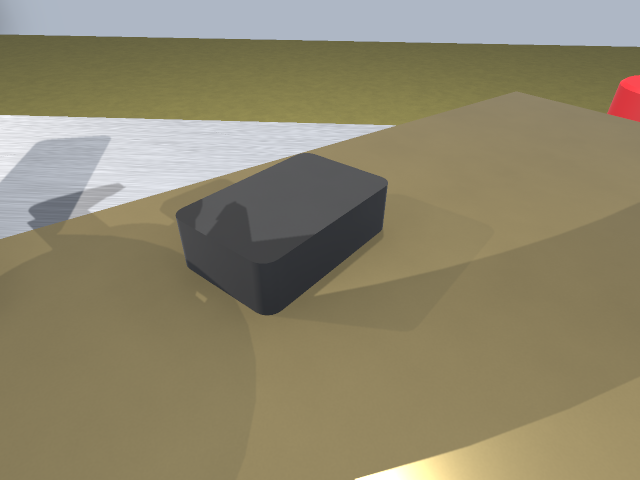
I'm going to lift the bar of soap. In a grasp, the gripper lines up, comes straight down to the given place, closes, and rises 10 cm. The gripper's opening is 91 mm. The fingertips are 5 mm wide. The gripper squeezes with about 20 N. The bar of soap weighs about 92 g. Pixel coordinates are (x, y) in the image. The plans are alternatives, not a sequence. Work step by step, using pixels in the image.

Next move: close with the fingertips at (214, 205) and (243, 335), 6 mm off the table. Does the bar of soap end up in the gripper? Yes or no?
Way in: clear.
The fingers overlap it by 19 mm from their tips.
They meet a corner or a slope.
That's too steep for friction to hold.
Answer: No

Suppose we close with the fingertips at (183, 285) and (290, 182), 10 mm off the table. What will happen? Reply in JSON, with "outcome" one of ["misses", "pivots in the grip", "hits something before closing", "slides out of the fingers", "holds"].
Way in: a finger hits the bar of soap at (292, 156).
Answer: {"outcome": "hits something before closing"}

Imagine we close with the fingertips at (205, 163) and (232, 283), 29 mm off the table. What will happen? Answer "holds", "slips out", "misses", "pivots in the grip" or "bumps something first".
Way in: clear.
Between the pads: nothing. They close 4 mm short of it.
Answer: misses
